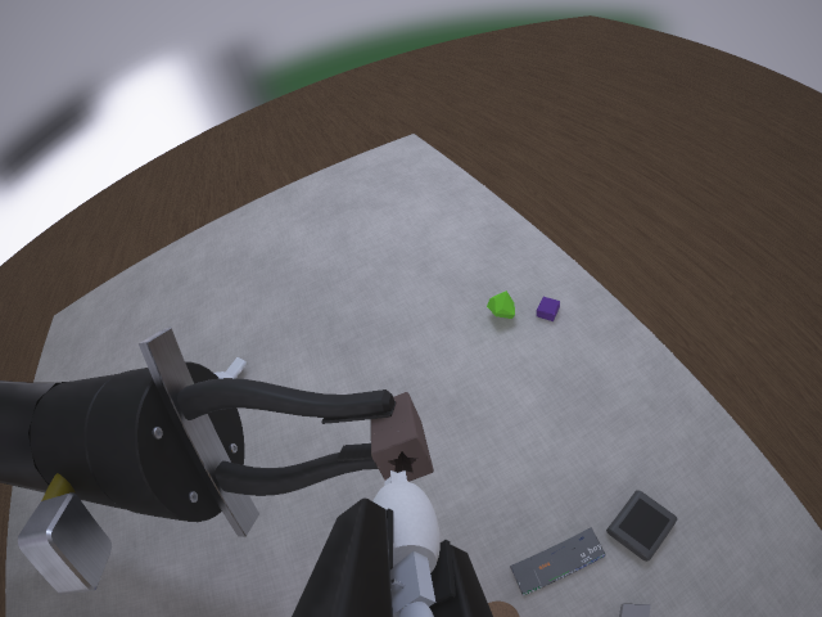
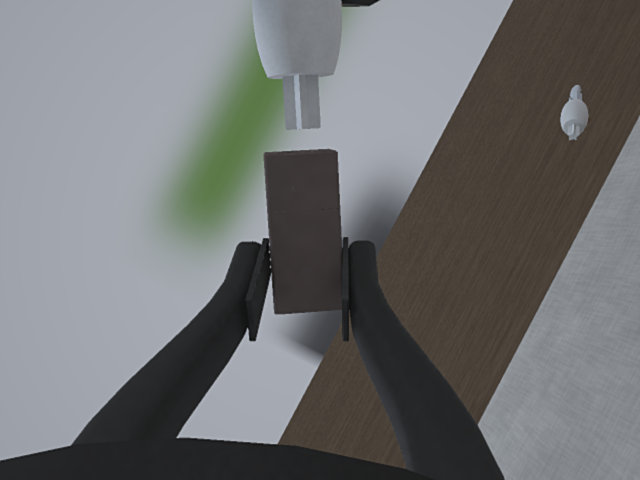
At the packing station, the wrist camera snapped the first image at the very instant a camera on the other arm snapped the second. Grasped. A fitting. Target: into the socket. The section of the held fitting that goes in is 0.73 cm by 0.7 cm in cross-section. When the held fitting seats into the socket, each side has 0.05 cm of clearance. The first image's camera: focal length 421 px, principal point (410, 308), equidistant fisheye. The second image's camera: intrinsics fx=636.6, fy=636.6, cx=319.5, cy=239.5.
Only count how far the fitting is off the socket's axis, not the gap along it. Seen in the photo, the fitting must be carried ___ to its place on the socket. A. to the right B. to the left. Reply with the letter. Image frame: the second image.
B
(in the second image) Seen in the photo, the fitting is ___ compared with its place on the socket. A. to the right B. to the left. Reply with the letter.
A
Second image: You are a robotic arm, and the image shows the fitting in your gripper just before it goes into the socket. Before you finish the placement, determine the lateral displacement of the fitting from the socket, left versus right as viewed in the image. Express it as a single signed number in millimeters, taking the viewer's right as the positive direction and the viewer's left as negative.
+1.3 mm
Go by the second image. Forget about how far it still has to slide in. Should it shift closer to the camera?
No
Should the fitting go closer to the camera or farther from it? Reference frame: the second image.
Farther
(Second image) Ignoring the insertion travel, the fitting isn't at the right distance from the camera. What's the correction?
Move it farther from the camera.
